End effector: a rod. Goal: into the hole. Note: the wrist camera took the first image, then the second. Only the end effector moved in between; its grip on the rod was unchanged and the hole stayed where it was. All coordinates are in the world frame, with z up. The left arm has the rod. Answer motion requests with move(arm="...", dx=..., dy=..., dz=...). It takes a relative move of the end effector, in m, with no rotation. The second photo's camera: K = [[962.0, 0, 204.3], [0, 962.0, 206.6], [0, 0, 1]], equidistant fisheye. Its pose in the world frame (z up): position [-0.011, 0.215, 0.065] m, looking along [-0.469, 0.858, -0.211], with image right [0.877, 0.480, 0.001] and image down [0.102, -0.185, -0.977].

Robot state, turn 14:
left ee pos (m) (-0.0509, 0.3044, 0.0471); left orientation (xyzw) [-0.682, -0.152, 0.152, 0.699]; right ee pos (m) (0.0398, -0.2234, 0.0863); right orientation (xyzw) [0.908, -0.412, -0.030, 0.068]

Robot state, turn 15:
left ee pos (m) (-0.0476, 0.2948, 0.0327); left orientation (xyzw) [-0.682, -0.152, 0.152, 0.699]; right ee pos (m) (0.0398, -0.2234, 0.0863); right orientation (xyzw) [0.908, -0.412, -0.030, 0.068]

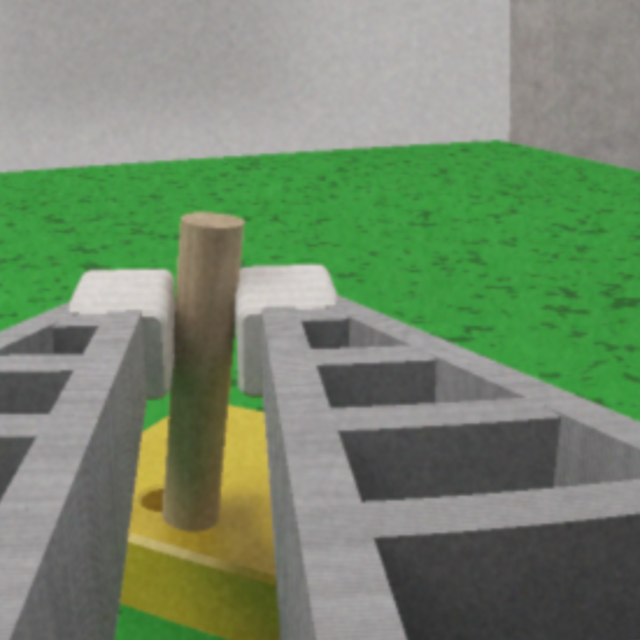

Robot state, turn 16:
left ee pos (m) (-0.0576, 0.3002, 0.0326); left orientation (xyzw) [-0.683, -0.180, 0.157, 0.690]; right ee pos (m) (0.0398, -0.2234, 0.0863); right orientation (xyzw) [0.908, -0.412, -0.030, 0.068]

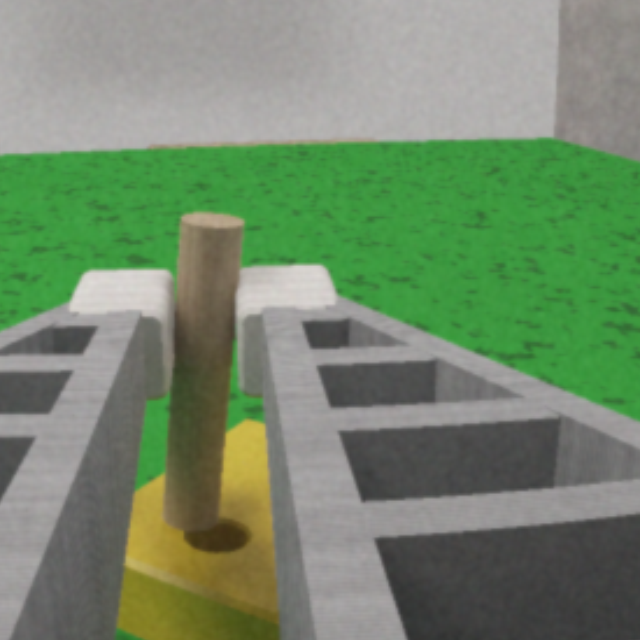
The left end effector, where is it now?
(-0.0576, 0.3002, 0.0326)
